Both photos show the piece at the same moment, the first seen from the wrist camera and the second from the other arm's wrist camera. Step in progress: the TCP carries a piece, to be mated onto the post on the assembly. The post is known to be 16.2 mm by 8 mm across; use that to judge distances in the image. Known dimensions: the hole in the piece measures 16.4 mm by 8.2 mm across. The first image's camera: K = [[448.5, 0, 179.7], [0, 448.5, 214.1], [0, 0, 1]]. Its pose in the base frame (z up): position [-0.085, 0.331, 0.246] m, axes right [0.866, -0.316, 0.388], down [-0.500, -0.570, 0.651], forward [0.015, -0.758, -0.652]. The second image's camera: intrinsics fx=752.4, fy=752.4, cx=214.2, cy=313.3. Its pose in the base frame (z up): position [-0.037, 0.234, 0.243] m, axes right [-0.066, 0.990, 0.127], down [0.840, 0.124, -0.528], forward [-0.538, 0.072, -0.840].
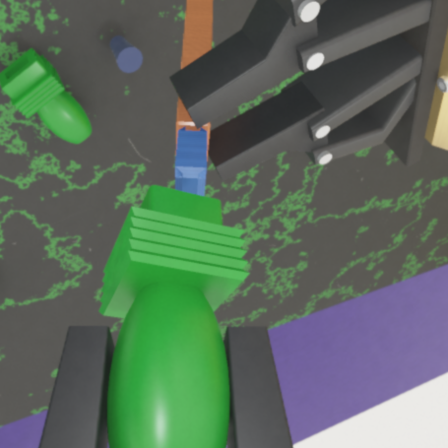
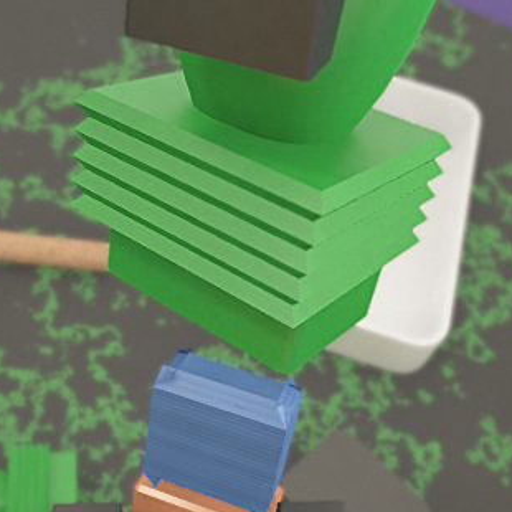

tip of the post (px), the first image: (189, 193)
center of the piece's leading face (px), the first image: (169, 222)
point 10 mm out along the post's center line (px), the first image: (187, 224)
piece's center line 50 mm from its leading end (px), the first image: (167, 433)
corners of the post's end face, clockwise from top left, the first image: (175, 172), (205, 174), (202, 211), (175, 210)
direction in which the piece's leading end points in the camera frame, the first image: [0.00, -0.79, 0.61]
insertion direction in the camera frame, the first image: [0.05, -0.81, 0.59]
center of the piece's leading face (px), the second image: (237, 292)
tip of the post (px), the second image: (231, 376)
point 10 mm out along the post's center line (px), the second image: (245, 302)
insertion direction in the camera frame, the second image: [-0.14, 0.86, 0.50]
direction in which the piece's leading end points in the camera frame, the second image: [-0.15, 0.82, 0.55]
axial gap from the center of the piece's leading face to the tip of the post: 8.3 mm
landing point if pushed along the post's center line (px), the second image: (226, 351)
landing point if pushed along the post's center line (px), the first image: (171, 197)
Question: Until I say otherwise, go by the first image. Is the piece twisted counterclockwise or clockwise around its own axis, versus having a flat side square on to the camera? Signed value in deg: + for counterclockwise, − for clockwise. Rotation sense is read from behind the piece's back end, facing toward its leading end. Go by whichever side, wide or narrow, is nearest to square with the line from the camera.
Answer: -18.1
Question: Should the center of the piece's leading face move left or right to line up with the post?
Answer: right
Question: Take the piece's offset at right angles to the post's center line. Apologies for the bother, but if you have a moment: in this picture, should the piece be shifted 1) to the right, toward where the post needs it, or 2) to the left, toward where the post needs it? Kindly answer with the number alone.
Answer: 1
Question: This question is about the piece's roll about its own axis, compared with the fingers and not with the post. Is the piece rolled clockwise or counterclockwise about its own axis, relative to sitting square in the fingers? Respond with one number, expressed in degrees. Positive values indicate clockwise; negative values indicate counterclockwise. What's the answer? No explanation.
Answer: +19.0
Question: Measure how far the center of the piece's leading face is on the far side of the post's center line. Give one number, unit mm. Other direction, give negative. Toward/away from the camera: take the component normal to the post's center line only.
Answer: +2.4
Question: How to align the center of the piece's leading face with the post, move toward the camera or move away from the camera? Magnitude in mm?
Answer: toward, 2.4 mm
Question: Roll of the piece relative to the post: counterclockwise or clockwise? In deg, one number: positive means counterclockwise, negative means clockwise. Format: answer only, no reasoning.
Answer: -19.0
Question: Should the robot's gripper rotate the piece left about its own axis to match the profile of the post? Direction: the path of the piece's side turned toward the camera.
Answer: yes
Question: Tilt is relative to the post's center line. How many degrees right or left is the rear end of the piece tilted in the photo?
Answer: 3.3° right.
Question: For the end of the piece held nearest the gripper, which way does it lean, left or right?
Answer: right
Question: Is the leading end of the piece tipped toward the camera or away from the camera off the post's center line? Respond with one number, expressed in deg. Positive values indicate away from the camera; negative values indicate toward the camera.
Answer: +1.8
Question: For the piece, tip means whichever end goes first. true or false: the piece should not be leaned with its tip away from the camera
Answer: true
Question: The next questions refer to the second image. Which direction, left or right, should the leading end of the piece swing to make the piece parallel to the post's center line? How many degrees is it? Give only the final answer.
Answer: right, 0.9°
